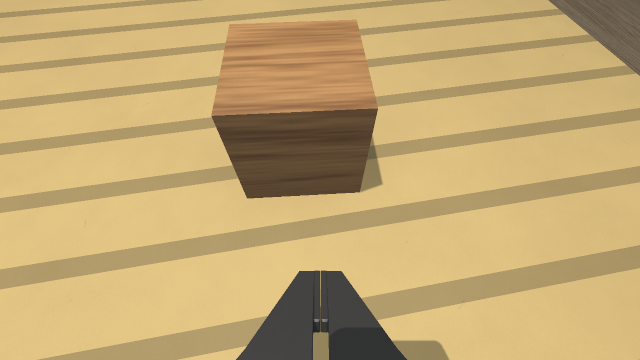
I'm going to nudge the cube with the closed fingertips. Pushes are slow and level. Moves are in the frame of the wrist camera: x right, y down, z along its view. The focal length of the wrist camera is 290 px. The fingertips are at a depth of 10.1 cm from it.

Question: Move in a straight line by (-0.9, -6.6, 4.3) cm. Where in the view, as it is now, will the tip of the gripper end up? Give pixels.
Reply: (301, 114)

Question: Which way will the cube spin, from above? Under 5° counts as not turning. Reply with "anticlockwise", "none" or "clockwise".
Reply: none

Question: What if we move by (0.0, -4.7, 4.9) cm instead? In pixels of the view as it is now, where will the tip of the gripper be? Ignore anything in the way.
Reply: (320, 153)

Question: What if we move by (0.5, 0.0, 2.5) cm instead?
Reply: (332, 256)
